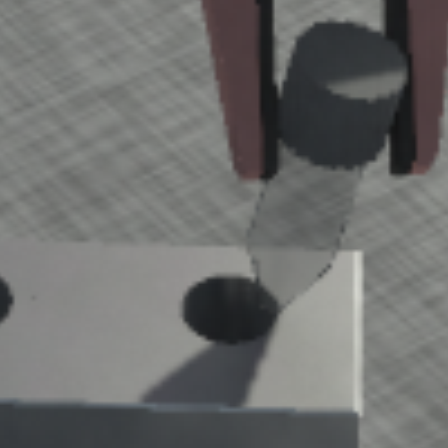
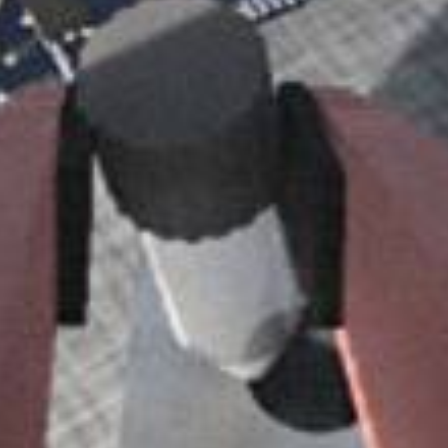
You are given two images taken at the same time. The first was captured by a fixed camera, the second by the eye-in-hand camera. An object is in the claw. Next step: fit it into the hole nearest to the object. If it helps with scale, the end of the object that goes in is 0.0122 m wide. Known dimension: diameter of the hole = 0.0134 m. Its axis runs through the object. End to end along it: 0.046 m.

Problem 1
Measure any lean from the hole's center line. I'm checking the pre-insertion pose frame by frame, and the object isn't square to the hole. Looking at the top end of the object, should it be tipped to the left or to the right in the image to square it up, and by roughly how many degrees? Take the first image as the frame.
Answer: To the left, about 11.1°

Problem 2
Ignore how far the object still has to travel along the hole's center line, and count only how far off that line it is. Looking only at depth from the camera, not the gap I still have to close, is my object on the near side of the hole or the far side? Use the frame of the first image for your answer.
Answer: It's on the far side.

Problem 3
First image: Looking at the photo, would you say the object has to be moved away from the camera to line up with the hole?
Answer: No

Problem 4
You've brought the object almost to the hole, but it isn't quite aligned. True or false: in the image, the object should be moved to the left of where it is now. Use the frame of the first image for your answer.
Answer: True

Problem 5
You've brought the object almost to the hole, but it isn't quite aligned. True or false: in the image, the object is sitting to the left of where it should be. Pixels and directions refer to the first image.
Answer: False
